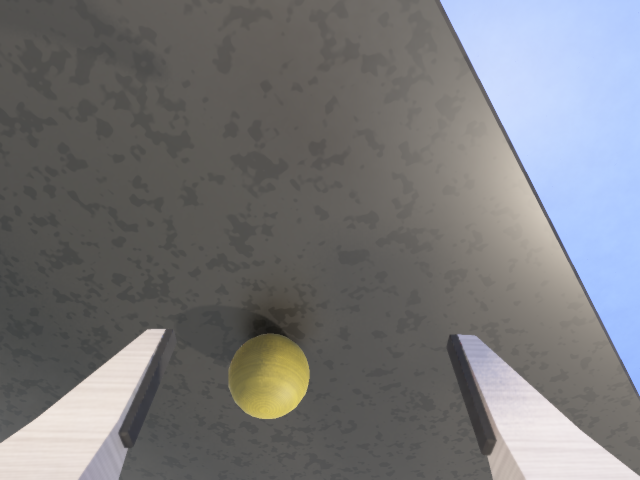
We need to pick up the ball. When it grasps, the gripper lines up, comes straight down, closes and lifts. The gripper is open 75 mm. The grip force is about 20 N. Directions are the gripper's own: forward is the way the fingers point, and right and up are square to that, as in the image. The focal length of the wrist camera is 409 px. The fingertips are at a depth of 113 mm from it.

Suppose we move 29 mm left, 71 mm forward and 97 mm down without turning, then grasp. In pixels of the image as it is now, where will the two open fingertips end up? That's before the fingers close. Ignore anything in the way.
(193, 367) and (329, 369)

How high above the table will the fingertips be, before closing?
31 mm

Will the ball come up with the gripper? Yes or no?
No

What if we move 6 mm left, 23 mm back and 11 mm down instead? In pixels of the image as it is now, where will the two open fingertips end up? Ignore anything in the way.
(129, 435) and (436, 442)

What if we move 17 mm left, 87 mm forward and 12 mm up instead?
(193, 171) and (363, 174)
